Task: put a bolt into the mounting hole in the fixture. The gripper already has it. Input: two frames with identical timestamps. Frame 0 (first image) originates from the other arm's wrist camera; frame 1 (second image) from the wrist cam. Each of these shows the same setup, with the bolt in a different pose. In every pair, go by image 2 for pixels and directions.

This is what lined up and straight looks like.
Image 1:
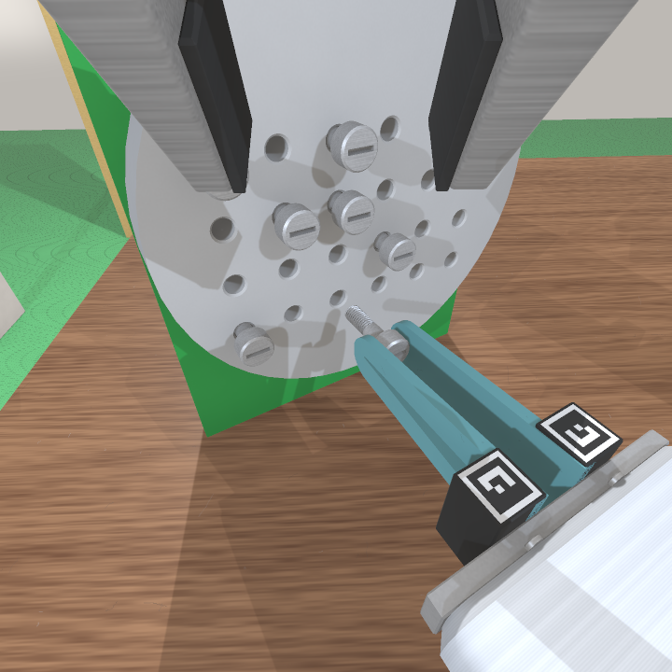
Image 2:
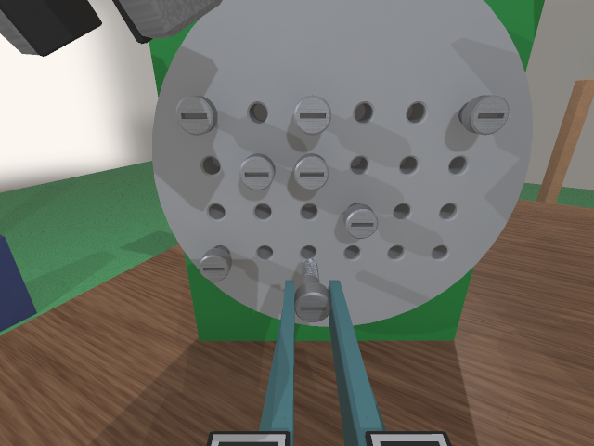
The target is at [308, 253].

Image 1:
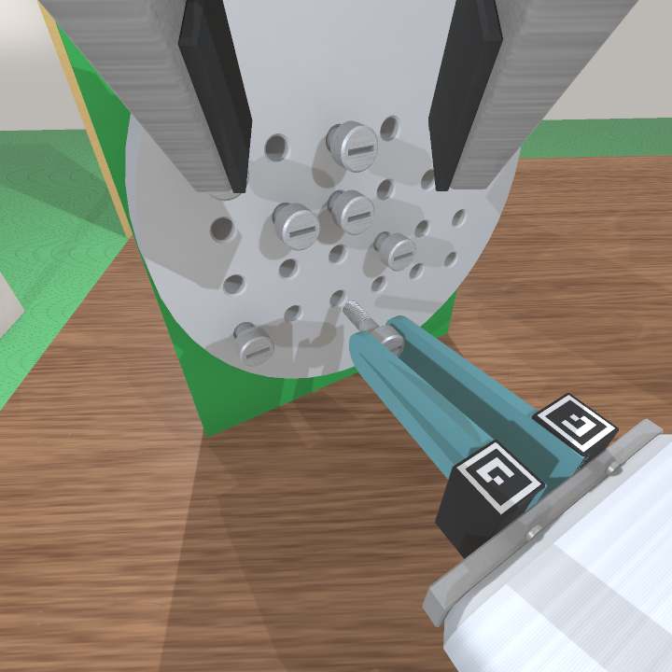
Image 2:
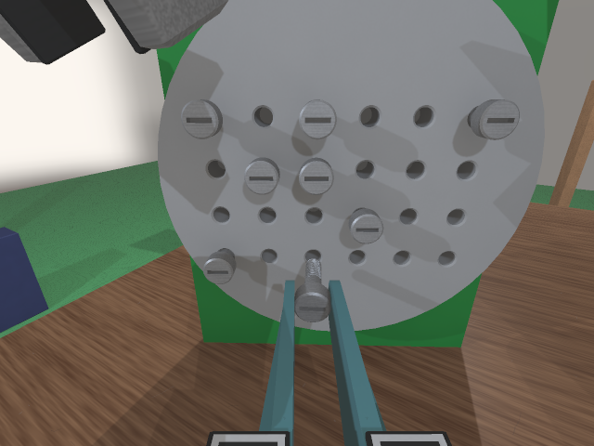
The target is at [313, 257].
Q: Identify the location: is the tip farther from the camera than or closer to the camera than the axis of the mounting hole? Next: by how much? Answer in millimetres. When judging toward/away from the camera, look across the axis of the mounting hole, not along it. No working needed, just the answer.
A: 2 mm closer
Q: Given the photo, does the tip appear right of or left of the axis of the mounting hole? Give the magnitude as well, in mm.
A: 0 mm
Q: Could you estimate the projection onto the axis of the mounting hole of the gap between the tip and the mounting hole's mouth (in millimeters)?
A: 10

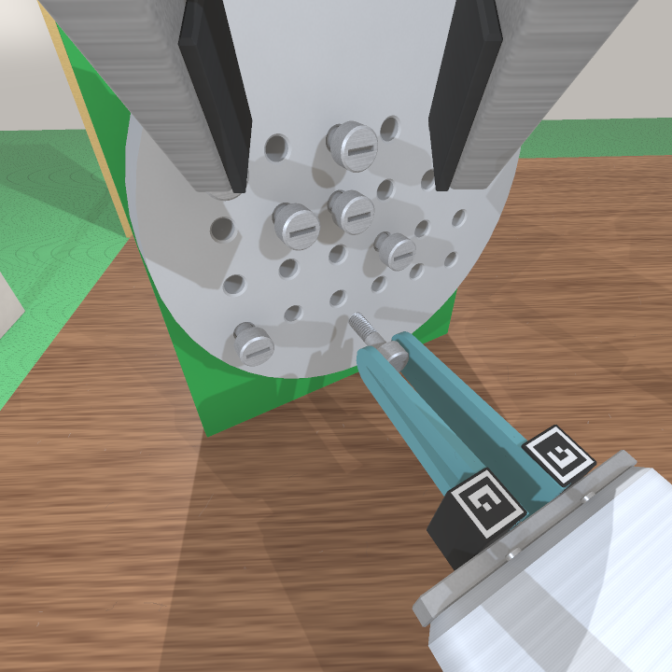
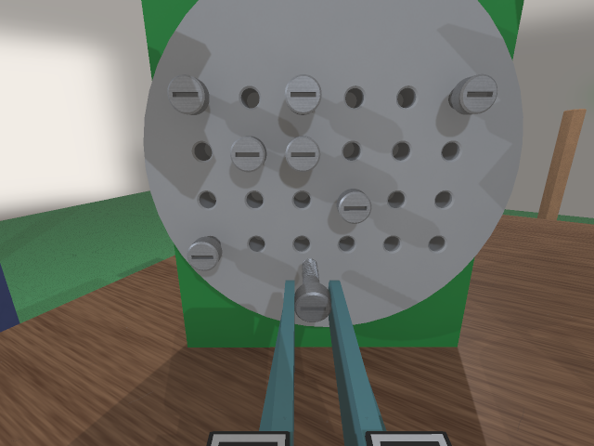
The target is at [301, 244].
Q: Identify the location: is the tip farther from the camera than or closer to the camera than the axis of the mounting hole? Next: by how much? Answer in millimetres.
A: 8 mm farther
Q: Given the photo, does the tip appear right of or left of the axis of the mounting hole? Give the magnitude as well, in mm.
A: 3 mm right
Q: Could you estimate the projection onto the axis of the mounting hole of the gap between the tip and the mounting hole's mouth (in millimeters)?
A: 8

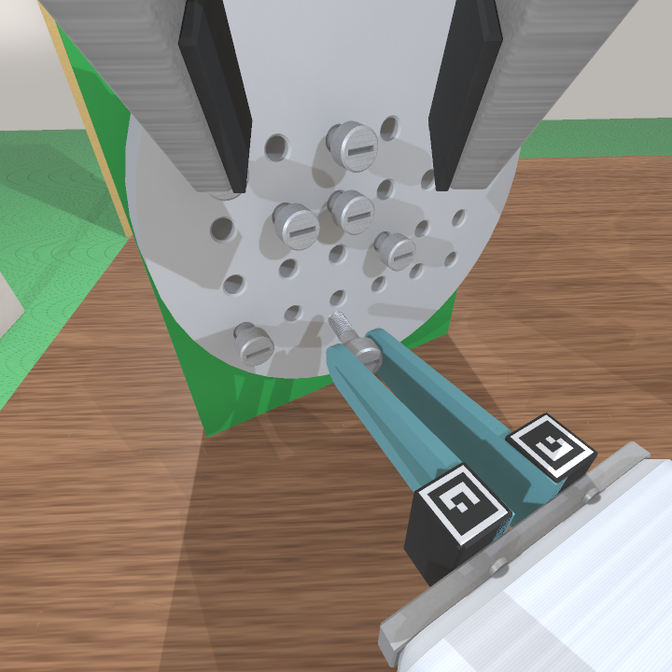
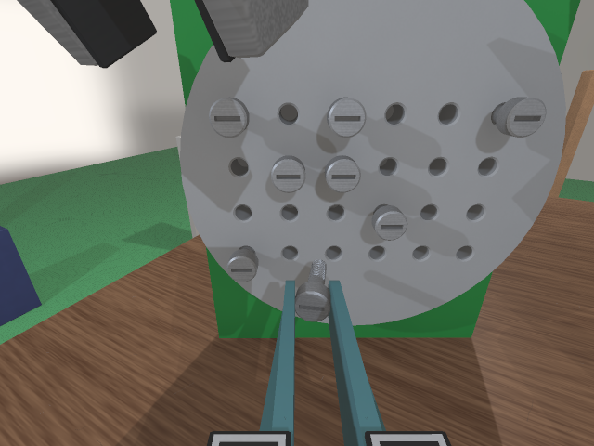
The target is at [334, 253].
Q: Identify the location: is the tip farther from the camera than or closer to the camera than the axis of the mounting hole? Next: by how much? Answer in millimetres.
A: 2 mm closer
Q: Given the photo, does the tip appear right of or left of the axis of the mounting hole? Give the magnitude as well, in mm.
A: 9 mm left
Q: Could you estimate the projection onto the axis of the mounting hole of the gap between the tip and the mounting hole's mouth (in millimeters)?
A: 12

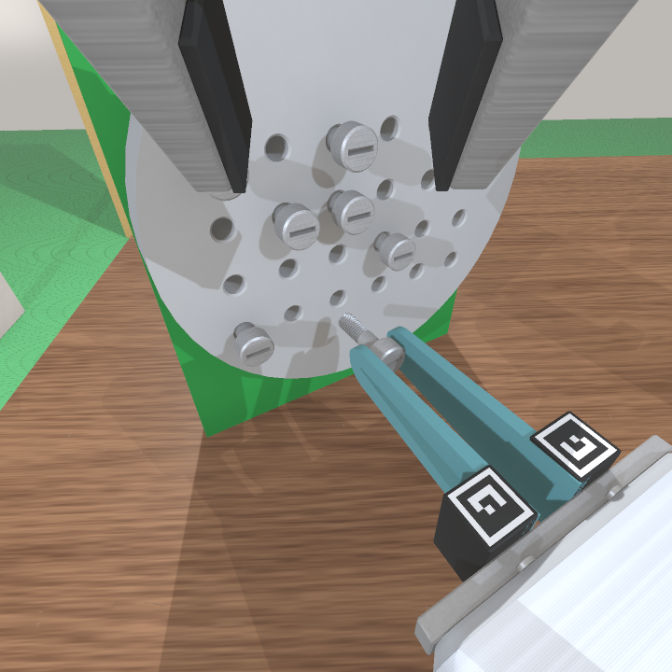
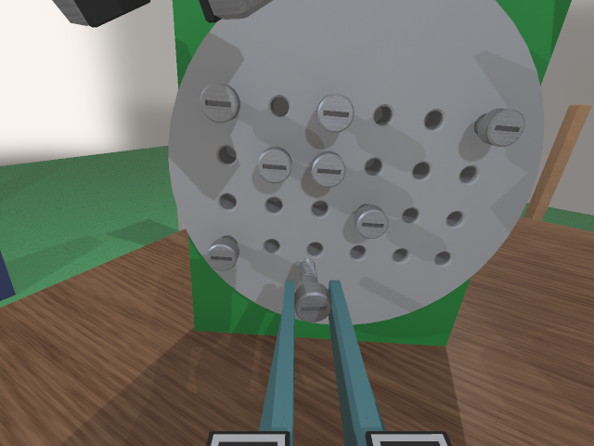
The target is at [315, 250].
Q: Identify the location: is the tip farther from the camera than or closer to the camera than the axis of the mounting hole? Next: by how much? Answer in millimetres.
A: 0 mm
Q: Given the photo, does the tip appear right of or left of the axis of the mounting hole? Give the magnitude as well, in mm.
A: 5 mm left
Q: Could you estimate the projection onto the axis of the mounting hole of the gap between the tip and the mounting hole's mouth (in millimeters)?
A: 14

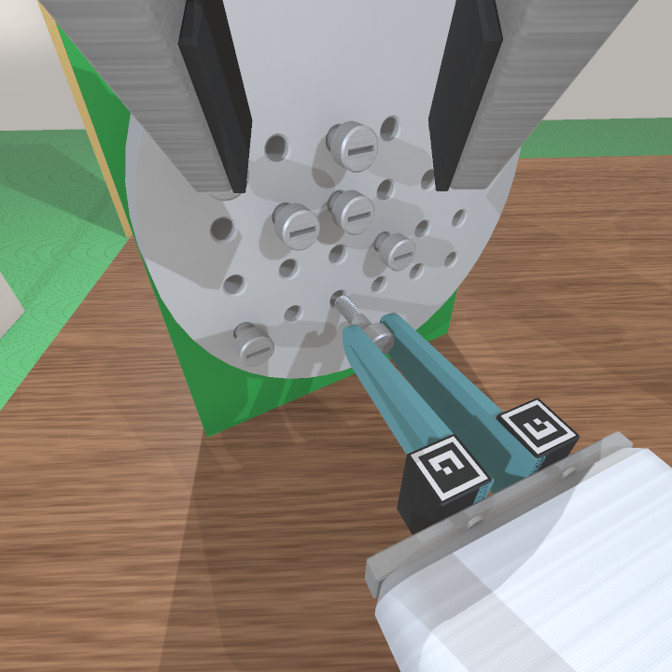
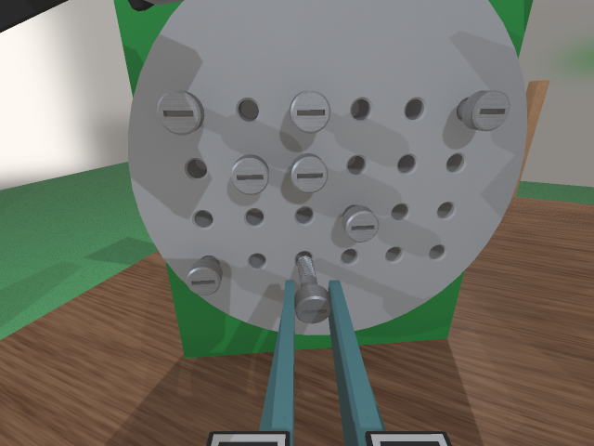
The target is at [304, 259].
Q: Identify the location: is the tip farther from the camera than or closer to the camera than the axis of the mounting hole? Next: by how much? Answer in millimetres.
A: 0 mm
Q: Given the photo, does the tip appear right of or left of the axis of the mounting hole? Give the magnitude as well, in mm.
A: 0 mm
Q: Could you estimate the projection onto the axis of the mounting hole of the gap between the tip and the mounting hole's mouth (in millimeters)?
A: 3
